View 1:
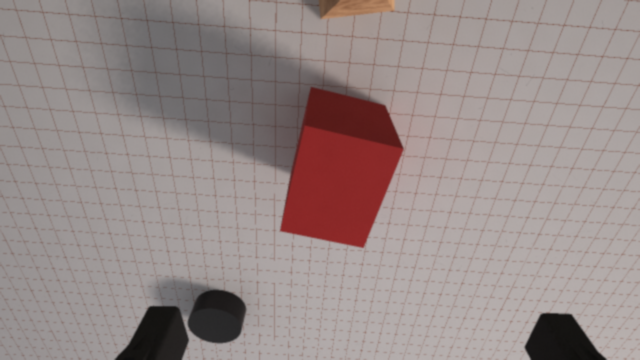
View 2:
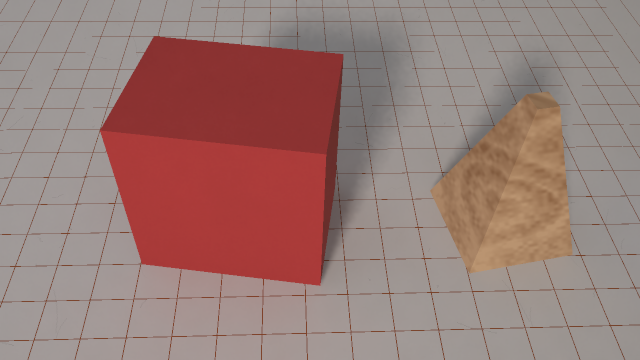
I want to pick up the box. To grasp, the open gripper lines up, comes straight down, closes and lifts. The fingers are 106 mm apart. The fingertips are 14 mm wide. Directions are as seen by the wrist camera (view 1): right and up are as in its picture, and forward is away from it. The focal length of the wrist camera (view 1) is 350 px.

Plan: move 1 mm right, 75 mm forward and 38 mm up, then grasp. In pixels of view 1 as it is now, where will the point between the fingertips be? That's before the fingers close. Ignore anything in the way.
(342, 193)

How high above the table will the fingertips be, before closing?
68 mm

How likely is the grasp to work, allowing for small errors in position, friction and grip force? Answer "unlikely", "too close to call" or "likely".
unlikely

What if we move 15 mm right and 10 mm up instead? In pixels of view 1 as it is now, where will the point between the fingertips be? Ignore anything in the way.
(406, 294)
